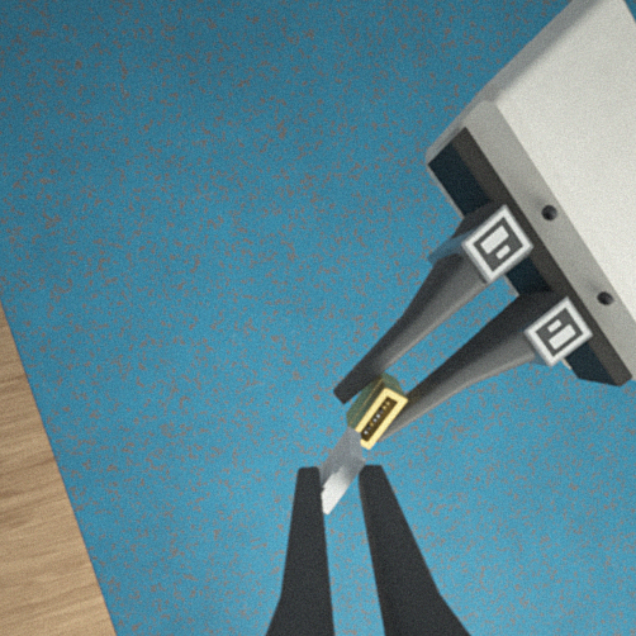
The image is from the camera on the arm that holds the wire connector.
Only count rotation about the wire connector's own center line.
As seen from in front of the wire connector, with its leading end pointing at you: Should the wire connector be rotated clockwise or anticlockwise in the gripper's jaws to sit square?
Clockwise

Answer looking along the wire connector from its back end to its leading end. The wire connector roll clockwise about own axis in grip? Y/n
Yes

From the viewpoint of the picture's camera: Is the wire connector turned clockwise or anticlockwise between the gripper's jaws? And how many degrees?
Clockwise, 30 degrees
